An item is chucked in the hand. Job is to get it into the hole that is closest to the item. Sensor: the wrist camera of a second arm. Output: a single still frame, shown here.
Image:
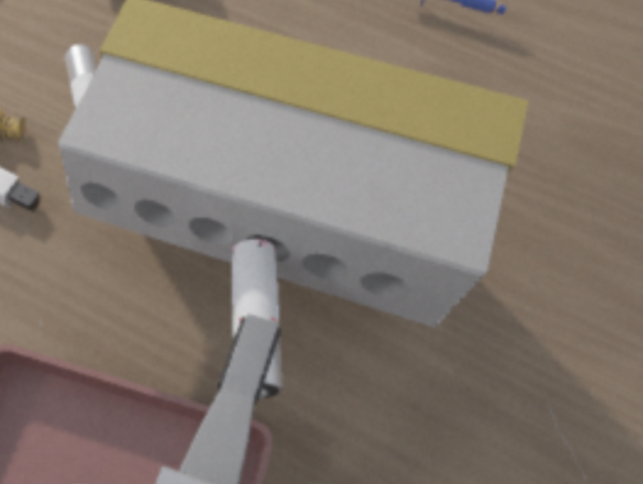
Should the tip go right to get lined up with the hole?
Yes
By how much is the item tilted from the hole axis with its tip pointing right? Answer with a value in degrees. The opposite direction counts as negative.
-18
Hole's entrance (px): (266, 248)
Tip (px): (253, 250)
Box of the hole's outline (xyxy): [244, 235, 289, 261]
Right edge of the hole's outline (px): (289, 256)
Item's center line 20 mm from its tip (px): (255, 303)
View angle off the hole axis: 60°
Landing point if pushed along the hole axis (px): (255, 244)
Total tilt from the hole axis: 19°
